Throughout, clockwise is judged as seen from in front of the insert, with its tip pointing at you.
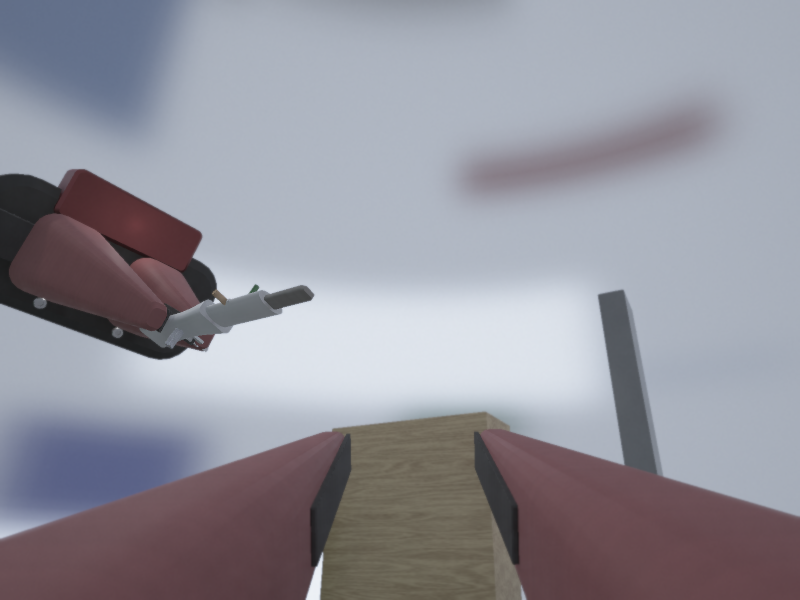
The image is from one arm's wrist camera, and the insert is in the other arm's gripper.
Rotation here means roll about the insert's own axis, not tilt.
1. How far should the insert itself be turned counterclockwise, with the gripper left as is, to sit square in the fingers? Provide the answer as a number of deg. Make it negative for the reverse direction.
17.1
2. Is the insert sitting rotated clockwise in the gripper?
yes
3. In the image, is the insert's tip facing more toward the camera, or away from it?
toward
